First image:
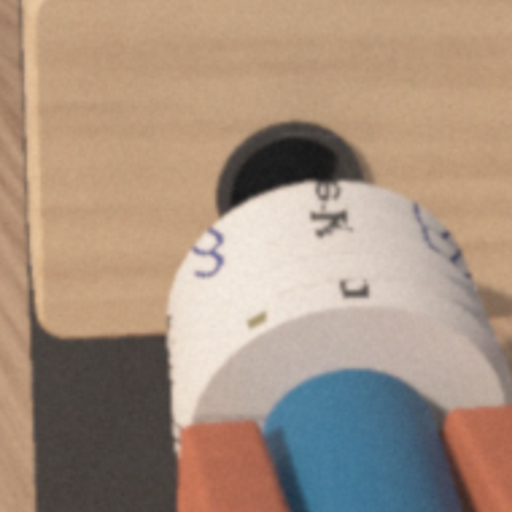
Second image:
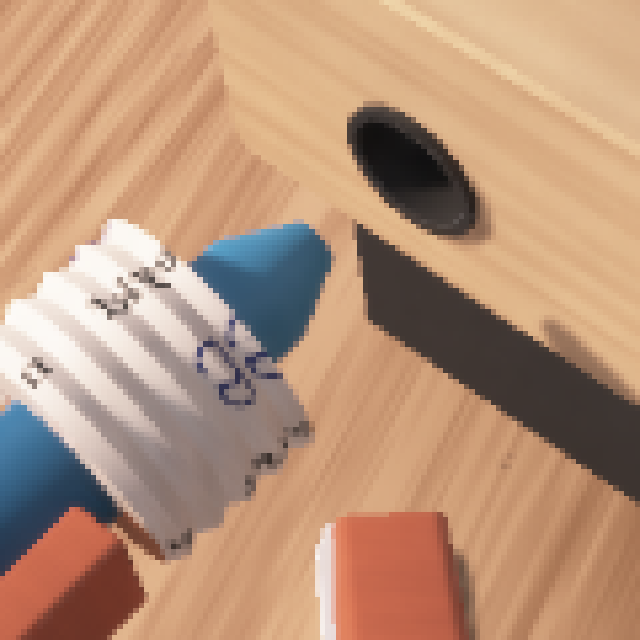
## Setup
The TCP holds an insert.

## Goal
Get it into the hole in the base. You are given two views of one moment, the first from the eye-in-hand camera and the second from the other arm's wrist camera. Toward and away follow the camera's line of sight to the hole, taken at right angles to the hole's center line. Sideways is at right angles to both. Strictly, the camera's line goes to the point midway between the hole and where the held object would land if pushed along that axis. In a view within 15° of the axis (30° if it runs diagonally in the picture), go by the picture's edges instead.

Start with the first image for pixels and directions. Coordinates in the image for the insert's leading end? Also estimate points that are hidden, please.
[302, 238]
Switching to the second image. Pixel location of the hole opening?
[407, 175]
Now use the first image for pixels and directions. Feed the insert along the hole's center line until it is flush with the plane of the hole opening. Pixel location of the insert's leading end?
[278, 189]
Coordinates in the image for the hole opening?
[291, 195]
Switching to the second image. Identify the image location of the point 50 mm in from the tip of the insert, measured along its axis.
[40, 483]
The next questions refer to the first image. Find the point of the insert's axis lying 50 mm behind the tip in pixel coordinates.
[353, 465]
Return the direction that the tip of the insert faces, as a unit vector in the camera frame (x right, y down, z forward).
[-0.04, -0.57, 0.82]
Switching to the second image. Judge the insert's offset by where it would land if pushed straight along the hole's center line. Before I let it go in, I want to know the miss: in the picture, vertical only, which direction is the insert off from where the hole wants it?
Up
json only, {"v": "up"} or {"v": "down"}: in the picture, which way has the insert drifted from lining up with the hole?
{"v": "up"}
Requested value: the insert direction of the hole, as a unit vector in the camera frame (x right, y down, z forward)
[0.62, -0.67, 0.41]
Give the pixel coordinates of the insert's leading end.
[315, 241]
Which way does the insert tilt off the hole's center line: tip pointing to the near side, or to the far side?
near side
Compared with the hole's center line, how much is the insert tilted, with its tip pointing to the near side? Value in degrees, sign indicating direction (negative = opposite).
7
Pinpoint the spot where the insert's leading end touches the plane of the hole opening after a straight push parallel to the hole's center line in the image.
[395, 163]
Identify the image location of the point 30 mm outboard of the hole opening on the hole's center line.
[266, 314]
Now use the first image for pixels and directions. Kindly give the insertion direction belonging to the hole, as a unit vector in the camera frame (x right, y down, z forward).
[-0.14, -0.50, 0.85]
